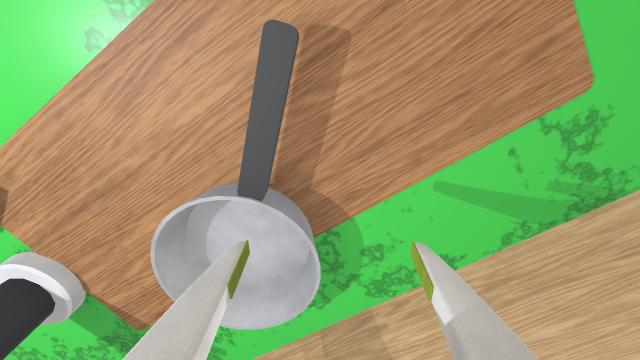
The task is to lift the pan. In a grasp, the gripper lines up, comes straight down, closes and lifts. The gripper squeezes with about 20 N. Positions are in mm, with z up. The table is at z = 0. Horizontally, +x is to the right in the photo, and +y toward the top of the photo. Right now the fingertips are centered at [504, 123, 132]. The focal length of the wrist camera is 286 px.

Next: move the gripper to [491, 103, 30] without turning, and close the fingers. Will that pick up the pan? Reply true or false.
false
